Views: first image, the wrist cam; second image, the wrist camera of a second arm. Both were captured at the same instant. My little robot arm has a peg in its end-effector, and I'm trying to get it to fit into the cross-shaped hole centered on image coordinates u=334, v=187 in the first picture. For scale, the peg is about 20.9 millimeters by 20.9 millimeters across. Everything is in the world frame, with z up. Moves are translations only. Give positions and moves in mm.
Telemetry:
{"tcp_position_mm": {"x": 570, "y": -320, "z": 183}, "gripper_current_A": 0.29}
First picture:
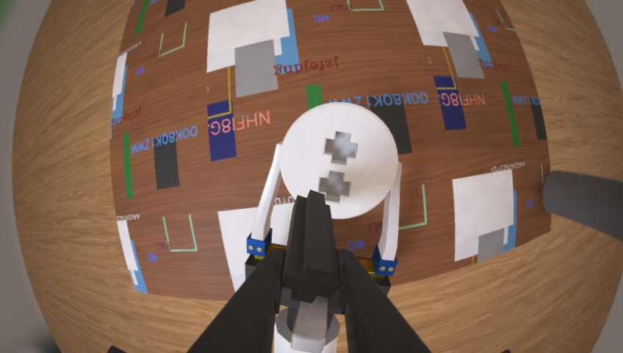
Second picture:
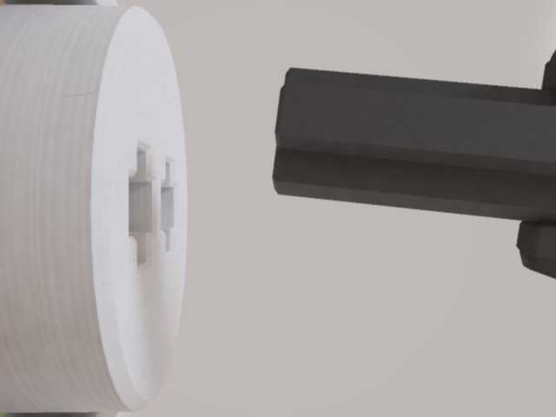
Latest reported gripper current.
0.29 A
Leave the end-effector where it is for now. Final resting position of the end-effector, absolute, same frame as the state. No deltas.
{"x": 570, "y": -320, "z": 183}
